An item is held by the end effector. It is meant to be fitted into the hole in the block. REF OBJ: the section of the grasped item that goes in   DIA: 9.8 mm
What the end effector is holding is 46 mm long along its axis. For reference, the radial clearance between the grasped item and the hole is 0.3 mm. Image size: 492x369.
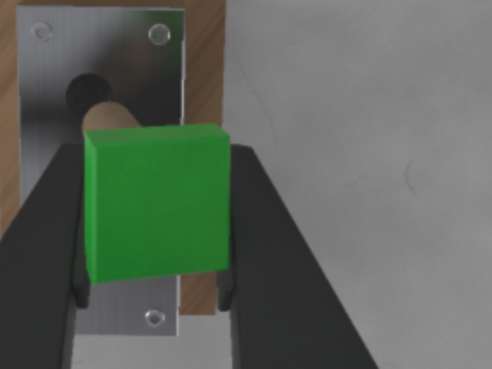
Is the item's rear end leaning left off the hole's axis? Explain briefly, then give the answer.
Tip at [107, 126]
30 mm back along its center line: [138, 173]
If it were straight, that would be at [90, 193]
The difference has a component of 40.2 px right
At about 6.62 px/mm, that's 40.2 / 6.62 = 6.1 mm
Its rear end leans asin(6.1 / 30) = 12° that way, so its tip points left
Final answer: No
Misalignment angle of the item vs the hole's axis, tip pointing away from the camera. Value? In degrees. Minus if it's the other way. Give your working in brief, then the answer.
Tip at [107, 126]
30 mm back along its center line: [138, 173]
If it were straight, that would be at [90, 193]
The difference has a component of 30.3 px toward the camera
At about 6.24 px/mm, that's 30.3 / 6.24 = 4.9 mm
Its rear end leans asin(4.9 / 30) = 9° that way, so its tip points away from the camera
Final answer: 9
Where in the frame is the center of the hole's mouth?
[89, 96]
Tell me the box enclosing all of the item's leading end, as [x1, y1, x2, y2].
[85, 104, 129, 148]
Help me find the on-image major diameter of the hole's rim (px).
48 px
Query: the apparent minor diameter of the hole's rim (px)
45 px
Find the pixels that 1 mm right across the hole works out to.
4.6
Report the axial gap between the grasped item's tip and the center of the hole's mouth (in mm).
17.9 mm
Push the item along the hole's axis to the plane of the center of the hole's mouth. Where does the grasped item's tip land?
[114, 98]
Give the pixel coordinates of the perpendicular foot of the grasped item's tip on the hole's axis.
[79, 123]
